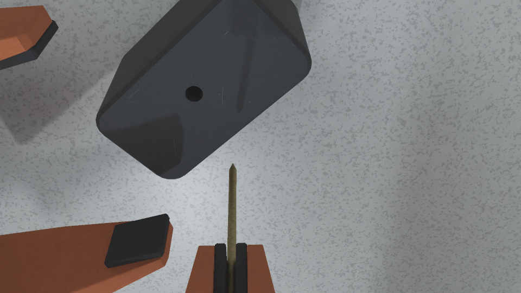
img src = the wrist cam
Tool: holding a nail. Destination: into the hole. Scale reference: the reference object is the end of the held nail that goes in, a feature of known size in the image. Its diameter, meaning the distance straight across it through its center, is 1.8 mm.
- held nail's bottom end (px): (232, 163)
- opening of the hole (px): (194, 94)
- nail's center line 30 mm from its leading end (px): (231, 250)
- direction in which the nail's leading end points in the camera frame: [-0.04, -0.56, 0.83]
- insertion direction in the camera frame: [-0.04, -0.56, 0.83]
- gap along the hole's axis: 10 mm
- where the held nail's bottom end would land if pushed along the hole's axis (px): (233, 142)
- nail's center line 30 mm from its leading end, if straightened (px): (231, 250)
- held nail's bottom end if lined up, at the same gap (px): (191, 113)

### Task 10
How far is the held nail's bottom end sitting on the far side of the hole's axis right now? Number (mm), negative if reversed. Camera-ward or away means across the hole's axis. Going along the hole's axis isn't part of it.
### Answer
14
